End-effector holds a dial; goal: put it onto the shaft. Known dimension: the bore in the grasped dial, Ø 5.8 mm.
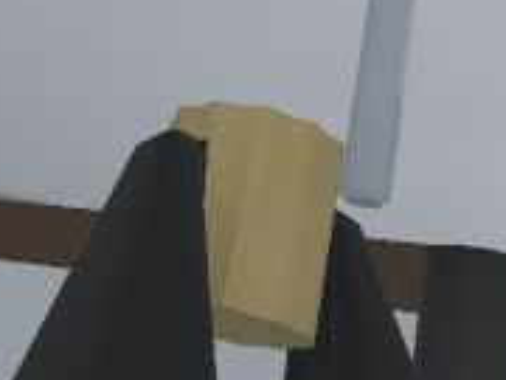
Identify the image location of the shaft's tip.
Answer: [363, 202]
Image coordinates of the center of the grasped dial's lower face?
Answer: [257, 137]
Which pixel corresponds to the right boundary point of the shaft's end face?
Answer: [382, 205]
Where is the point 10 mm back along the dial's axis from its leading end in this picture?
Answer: [237, 240]
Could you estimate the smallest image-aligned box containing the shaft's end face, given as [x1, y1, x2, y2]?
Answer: [344, 195, 382, 208]
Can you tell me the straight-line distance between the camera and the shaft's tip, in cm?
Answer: 11.8 cm
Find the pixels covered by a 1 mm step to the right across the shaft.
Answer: 9.6
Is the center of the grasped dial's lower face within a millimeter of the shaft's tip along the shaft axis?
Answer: Yes
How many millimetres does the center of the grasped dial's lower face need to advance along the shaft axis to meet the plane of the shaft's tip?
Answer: 0.2 mm
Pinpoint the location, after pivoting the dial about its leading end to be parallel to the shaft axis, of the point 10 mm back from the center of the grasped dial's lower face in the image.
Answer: [237, 240]
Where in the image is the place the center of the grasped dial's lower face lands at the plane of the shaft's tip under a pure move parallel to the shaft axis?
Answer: [257, 135]
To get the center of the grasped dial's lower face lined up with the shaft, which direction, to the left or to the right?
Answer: Right
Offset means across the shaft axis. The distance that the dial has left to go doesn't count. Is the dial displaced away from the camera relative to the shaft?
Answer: No
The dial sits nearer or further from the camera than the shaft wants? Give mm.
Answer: Nearer, 14.4 mm.
